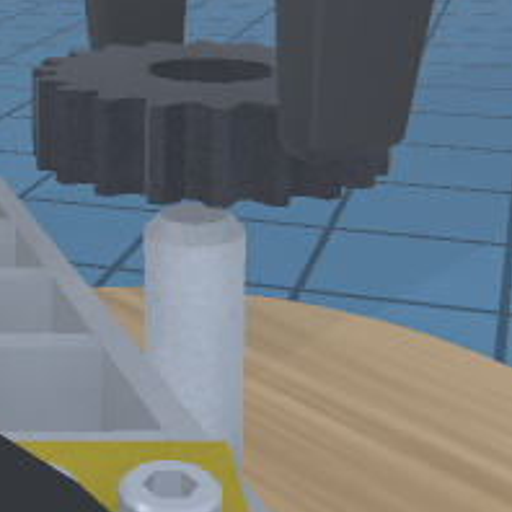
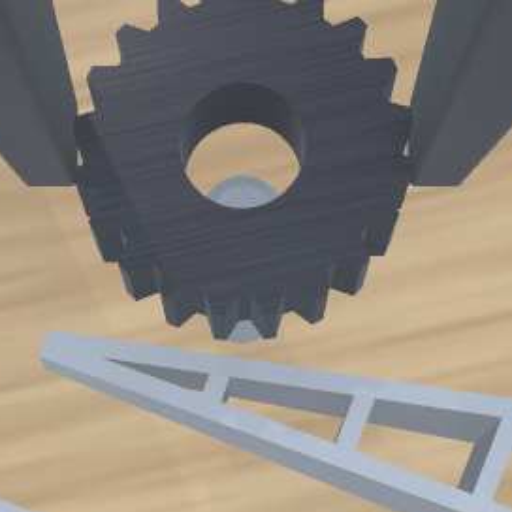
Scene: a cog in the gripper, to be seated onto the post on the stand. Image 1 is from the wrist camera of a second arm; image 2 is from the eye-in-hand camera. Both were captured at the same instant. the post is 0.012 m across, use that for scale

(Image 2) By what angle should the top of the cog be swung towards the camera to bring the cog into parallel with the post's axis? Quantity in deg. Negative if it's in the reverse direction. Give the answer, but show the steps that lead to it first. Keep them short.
If it were straight, the cog would be seen about 21° from end-on
It's seen about 23° from end-on
Its top leans 23 - 21 = 2° further from the camera, so its leading end points nearer to the camera
Answer: +2
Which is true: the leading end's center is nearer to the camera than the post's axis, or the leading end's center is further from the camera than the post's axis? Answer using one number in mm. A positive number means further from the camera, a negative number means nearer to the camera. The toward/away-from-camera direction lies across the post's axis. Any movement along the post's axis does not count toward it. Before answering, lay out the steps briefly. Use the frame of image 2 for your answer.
Image 2: leading end at (242, 181), post at (242, 215)
Image 1: leading end at (208, 156), post at (194, 213)
Let g be the gap along the axis, d the offset away from image 2's camera, and s the offset to the right in image 2
s ≈ 0.0 mm
In image 2 it looks 4.0 mm out along the axis: 0.34 g + 0.94 d = 4.0
In image 1 it looks 6.7 mm out along the axis: 0.95 g + 0.15 d - 0.28 s = 6.7
Solving: g = 6.8 mm, d = 1.8 mm
Answer: +1.8
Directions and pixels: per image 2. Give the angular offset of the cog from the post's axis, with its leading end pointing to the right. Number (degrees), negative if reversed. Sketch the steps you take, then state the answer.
Leading end at (242, 181)
10 mm back along its center line: (242, 146)
If it were straight, that would be at (243, 149)
The difference has a component of 0.7 px to the left
At about 8.29 px/mm, that's 0.7 / 8.29 = 0.1 mm
Its top leans asin(0.1 / 10) = 1° that way, so its leading end points to the right
Answer: +1
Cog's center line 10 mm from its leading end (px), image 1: (210, 72)
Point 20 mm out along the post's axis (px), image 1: (194, 46)
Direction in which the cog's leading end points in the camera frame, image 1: [0.01, 0.97, 0.24]
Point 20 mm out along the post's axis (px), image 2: (243, 153)
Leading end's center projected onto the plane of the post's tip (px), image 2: (242, 201)
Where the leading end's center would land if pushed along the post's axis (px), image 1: (208, 211)
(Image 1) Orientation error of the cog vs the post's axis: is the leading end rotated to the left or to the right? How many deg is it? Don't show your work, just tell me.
Left, 1°
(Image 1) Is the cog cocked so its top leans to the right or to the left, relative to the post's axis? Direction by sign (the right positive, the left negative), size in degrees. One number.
+1
